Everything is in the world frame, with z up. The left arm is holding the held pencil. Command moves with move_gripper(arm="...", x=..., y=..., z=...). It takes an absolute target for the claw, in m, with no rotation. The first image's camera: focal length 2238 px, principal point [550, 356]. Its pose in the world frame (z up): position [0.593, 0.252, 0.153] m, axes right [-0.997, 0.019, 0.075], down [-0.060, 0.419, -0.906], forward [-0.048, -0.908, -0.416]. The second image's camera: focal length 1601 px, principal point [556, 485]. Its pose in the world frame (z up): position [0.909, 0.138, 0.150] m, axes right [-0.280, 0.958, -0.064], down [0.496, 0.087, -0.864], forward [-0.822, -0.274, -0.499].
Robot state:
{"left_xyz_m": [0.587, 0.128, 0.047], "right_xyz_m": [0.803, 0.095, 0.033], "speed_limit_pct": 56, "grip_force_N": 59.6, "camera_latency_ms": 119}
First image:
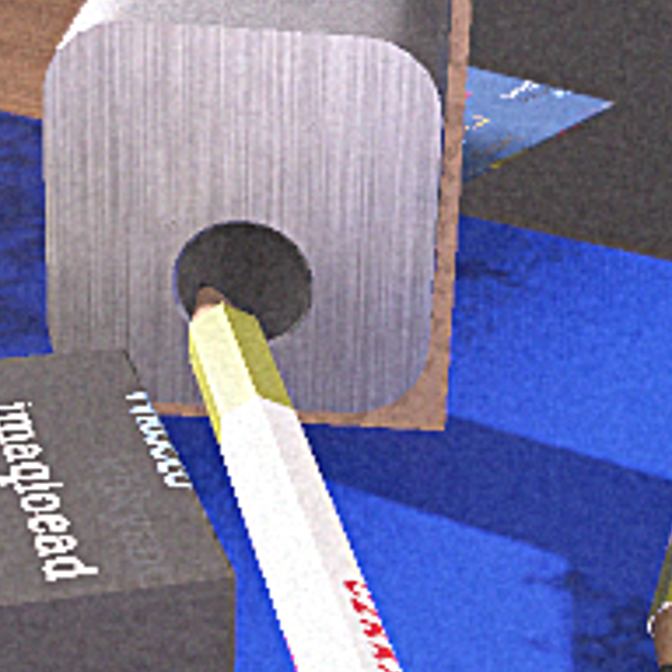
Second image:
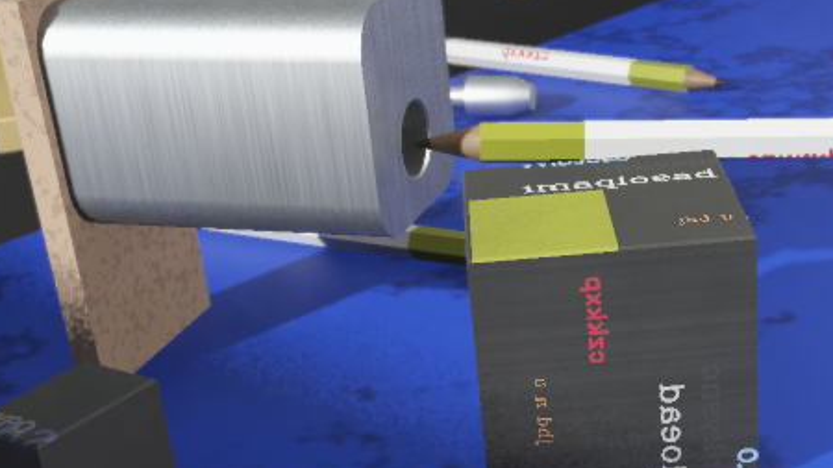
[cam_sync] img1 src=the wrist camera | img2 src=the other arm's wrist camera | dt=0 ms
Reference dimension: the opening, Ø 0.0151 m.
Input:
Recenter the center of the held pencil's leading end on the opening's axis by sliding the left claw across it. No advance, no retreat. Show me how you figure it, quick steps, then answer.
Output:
Now at [0.587, 0.128, 0.047]
Move by [-0.004, 0.000, -0.001]
x: 0.587 - 0.004 = 0.583
y: 0.128 + 0.000 = 0.128
z: 0.047 - 0.001 = 0.046
Answer: move_gripper(arm="left", x=0.583, y=0.128, z=0.046)
